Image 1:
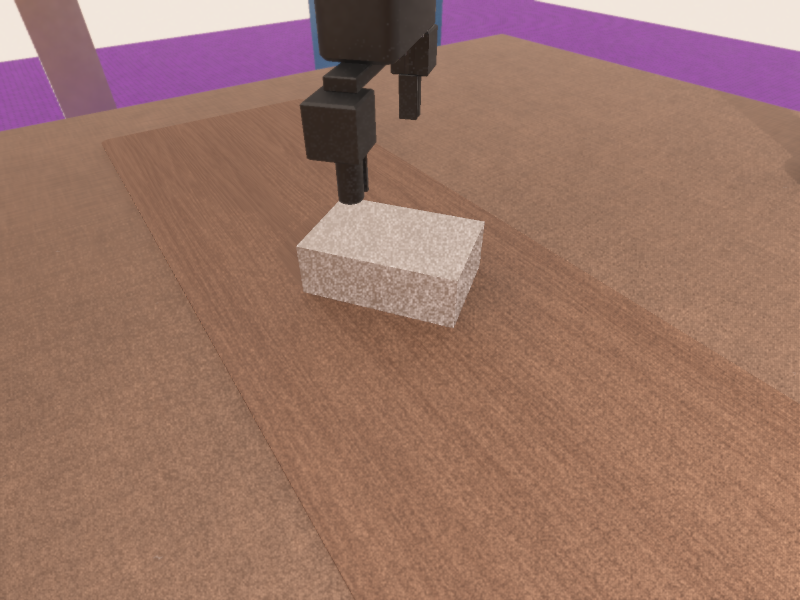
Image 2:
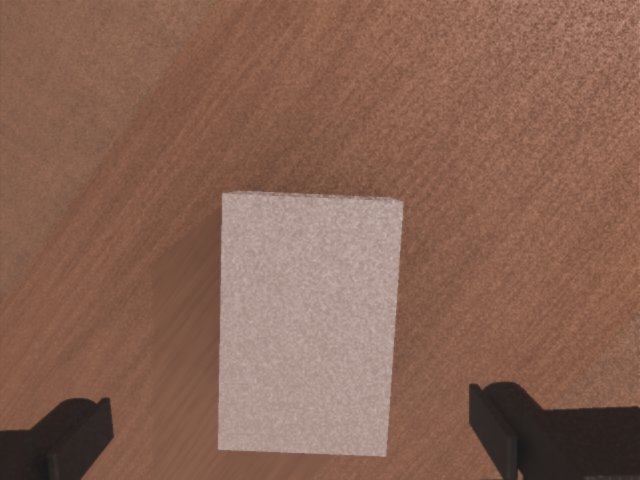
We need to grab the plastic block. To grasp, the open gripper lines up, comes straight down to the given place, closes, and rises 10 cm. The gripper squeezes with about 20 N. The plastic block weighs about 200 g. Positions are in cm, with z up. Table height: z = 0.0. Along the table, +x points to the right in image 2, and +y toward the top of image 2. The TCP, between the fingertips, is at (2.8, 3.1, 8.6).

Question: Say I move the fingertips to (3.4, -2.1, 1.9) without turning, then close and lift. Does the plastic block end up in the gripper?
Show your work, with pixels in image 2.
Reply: Open fingertips: (202, 450) and (426, 442)
Their height above the table: 1.9 cm
Way in: clear.
The fingers overlap it by 1.6 cm from their tips.
They meet a corner or a slope.
That's too steep for friction to hold.
Answer: No

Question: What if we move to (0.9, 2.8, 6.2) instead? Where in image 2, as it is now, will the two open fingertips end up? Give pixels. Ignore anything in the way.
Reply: (84, 387) and (382, 376)

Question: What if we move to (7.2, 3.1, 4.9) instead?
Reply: (287, 362) and (563, 351)

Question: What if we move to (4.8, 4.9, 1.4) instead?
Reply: (234, 286) and (463, 277)

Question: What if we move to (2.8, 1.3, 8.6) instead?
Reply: (116, 477) and (465, 464)

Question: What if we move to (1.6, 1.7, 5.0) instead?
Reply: (123, 400) and (396, 390)

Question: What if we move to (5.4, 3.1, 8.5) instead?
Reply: (208, 416) and (563, 402)
